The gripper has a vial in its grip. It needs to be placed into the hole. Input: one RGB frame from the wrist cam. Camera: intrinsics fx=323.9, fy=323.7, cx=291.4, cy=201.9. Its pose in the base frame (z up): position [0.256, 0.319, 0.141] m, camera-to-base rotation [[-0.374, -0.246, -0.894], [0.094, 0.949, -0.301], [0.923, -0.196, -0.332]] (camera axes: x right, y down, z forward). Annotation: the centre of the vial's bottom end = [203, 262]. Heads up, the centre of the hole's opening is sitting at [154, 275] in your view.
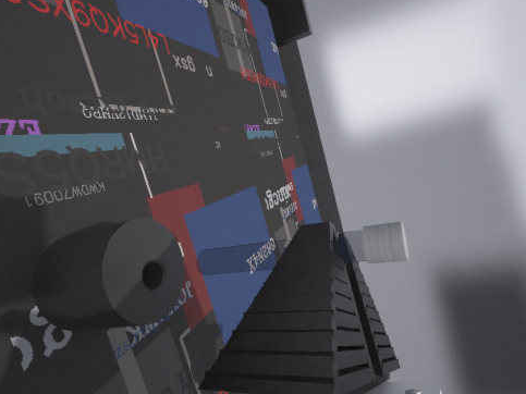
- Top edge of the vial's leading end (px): [202, 251]
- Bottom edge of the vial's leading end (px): [204, 273]
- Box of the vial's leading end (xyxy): [196, 251, 210, 274]
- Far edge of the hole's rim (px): [164, 273]
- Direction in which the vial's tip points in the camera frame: [-0.91, 0.16, 0.38]
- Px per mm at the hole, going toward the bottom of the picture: 2.4
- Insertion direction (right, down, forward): [-0.92, 0.20, 0.33]
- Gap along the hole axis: 23 mm
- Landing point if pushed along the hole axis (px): [159, 269]
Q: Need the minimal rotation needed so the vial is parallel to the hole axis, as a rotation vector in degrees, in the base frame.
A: [3, -2, 0]
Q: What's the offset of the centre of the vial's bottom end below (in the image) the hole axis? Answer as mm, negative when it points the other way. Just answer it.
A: -2
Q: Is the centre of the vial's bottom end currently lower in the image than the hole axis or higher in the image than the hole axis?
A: Higher
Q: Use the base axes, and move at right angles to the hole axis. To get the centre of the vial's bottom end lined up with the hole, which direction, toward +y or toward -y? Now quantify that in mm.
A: 2 mm +y
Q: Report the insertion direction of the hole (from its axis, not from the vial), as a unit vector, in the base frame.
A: [0.00, 0.00, -1.00]
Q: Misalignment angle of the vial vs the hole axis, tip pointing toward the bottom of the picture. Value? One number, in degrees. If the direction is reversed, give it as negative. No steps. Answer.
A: -2
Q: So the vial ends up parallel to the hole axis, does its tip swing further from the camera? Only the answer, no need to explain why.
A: No
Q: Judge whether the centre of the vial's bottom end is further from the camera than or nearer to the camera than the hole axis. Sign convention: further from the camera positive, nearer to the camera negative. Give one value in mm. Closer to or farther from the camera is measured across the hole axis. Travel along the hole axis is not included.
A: 3
